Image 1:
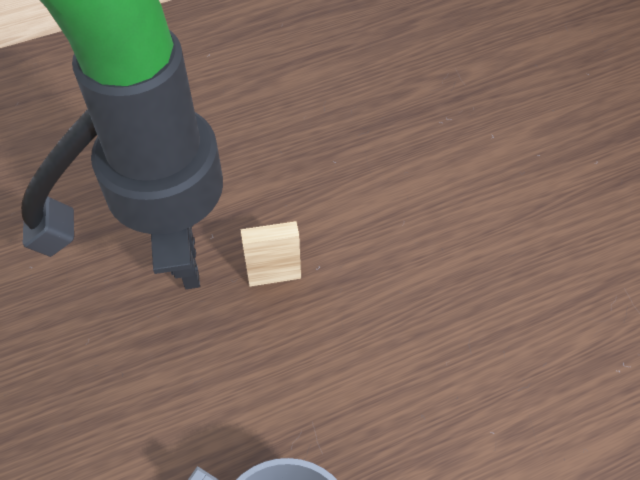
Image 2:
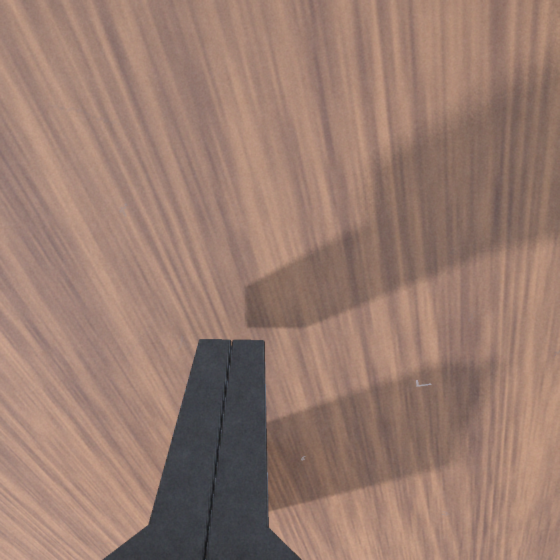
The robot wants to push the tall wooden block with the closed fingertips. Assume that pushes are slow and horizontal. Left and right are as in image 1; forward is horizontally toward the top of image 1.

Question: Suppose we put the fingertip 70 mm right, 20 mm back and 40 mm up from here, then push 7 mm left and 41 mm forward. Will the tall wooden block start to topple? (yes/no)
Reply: yes
